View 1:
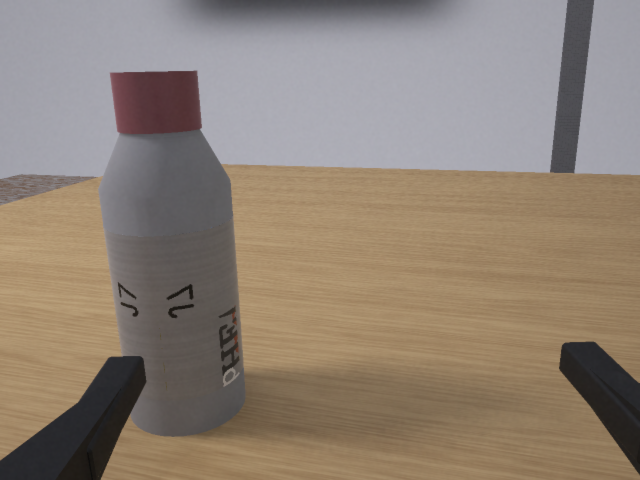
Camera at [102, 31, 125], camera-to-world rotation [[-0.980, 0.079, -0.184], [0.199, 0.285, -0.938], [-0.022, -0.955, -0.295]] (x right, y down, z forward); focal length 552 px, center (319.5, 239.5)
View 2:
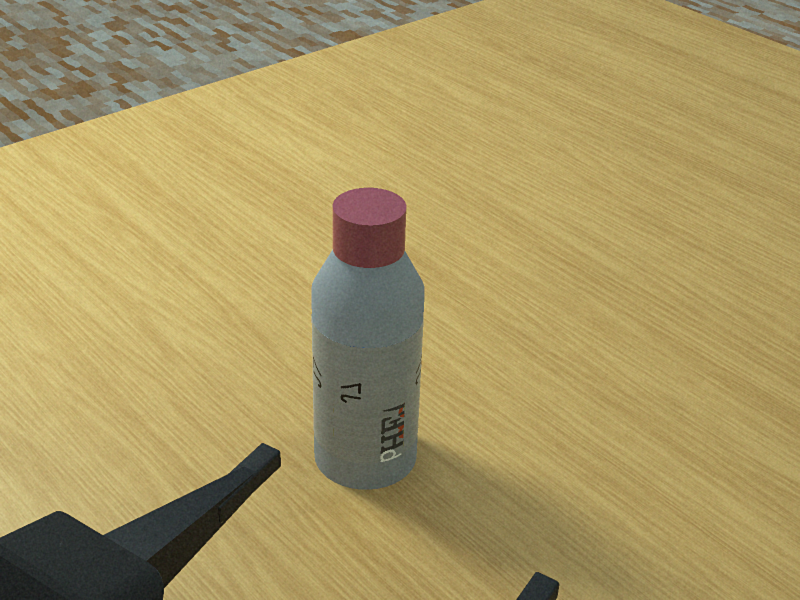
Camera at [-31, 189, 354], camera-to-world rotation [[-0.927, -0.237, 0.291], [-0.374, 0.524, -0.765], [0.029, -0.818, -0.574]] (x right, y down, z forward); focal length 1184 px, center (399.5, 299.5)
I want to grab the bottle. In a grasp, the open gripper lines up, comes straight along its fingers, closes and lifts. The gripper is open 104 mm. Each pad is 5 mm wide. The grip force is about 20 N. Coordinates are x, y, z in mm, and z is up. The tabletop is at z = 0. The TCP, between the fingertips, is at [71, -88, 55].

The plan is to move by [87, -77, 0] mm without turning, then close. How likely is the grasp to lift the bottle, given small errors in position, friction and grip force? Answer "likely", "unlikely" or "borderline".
unlikely
